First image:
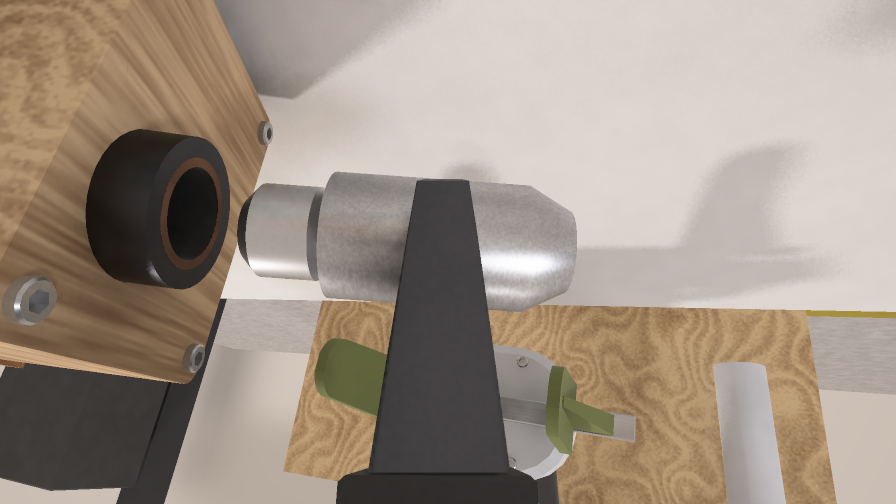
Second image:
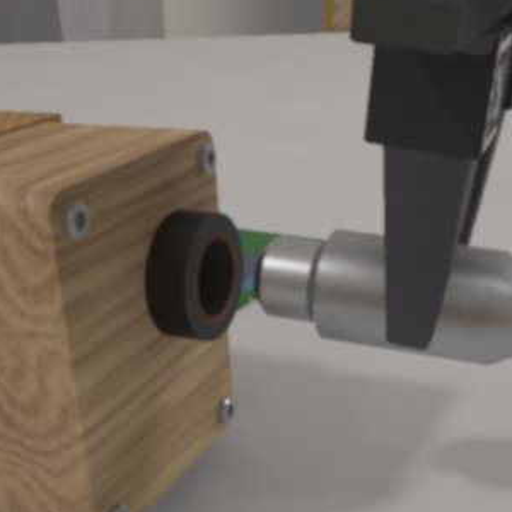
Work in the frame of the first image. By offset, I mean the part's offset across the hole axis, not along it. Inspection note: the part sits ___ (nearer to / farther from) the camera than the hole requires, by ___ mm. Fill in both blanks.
Nearer to, 1.1 mm
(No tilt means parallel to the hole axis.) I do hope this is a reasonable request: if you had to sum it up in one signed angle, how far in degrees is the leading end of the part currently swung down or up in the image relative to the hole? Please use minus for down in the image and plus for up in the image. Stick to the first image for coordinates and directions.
-4°
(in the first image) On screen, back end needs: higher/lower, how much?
Lower, 4°
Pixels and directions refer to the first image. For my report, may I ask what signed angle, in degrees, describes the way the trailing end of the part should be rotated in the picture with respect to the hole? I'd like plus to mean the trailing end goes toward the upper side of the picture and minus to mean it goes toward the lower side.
-4°
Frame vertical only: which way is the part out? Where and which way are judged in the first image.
Toward the bottom
